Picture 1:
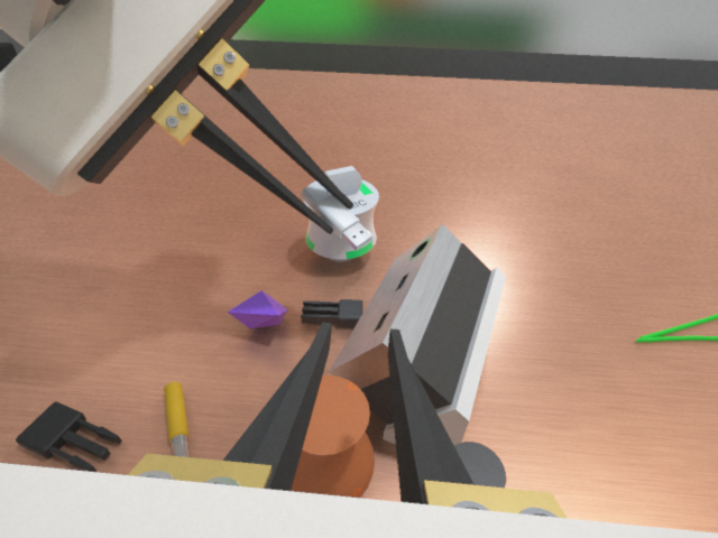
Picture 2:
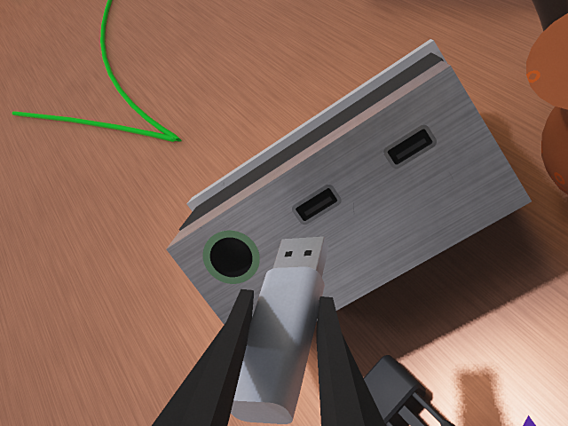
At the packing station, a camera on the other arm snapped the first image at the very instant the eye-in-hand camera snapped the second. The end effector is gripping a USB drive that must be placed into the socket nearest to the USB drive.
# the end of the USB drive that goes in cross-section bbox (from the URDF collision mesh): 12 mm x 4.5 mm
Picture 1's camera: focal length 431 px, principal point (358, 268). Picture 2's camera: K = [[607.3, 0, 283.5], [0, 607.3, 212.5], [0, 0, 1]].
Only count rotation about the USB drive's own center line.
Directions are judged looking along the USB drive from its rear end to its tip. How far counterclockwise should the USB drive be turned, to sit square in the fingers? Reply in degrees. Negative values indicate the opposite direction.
-22

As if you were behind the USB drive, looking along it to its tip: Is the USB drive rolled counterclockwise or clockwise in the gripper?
Counterclockwise

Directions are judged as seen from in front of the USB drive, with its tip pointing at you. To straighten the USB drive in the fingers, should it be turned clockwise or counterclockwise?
Counterclockwise

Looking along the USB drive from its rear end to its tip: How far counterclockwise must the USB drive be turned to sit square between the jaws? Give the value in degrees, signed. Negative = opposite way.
-22
